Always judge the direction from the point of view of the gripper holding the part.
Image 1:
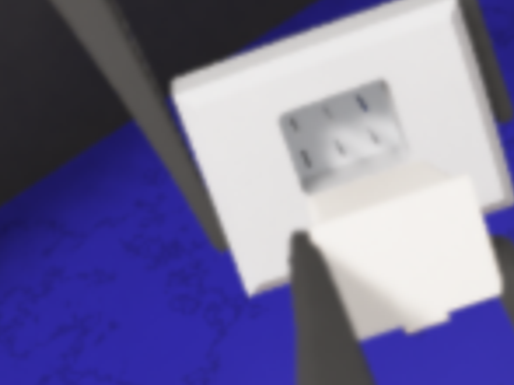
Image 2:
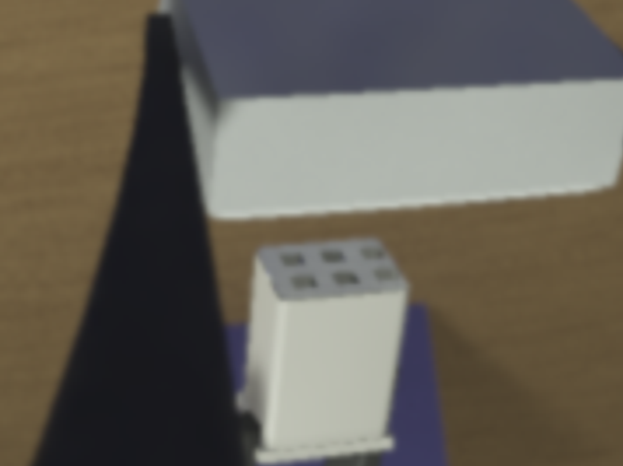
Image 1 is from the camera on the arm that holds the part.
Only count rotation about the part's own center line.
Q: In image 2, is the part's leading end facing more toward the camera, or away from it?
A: toward

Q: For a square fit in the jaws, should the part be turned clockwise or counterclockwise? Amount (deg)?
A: 21 deg clockwise

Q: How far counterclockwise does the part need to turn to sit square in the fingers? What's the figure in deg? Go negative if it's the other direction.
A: -21
